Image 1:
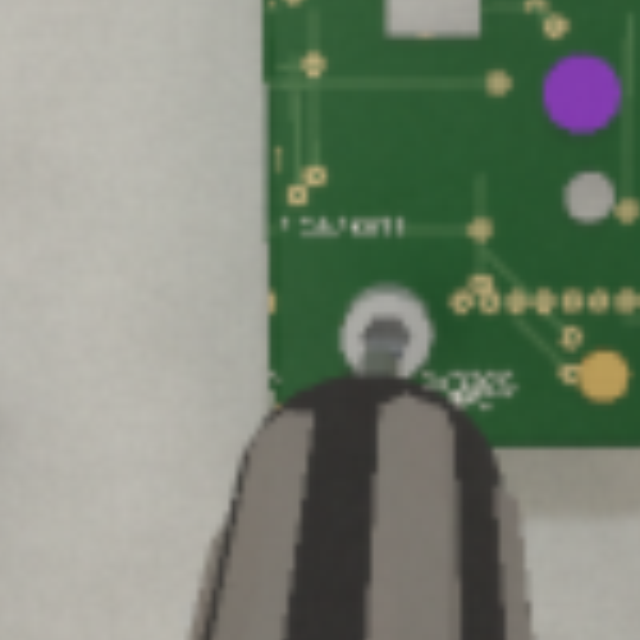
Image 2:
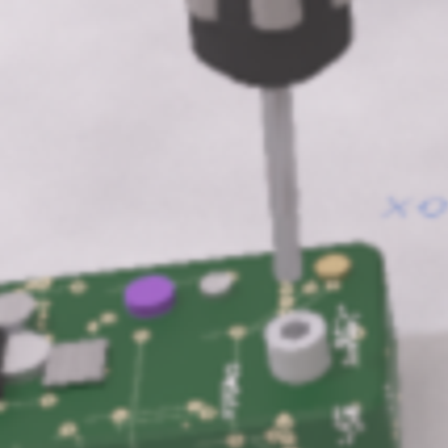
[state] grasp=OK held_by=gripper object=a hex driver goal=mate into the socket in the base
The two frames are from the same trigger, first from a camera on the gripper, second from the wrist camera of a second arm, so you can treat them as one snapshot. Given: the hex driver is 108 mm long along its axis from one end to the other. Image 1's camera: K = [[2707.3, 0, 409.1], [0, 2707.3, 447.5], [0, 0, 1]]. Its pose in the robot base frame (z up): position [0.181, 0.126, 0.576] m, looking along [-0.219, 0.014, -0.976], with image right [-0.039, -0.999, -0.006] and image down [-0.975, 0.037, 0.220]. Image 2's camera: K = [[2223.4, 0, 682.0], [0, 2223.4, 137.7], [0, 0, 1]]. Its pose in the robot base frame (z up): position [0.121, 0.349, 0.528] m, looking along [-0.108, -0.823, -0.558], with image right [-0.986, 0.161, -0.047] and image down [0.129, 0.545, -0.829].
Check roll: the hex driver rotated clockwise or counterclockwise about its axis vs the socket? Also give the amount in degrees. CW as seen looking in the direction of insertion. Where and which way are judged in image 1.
Unclear from this view: probably between 10° clockwise and 25° counterclockwise. I'd look again from closer, or from another side.

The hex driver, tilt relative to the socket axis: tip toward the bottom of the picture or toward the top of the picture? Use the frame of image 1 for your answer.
up

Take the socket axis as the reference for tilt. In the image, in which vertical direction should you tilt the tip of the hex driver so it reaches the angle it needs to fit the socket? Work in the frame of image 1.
Down

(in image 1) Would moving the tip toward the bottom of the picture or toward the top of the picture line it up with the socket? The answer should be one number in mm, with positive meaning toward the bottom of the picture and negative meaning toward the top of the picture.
-1
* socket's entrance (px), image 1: (386, 338)
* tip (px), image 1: (377, 365)
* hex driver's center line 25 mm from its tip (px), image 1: (371, 465)
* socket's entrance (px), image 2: (294, 330)
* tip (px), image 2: (288, 275)
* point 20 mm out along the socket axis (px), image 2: (270, 197)
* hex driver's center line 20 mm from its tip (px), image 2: (279, 136)
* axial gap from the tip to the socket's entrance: 9 mm
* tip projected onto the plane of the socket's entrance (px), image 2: (299, 332)
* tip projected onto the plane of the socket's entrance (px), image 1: (379, 345)
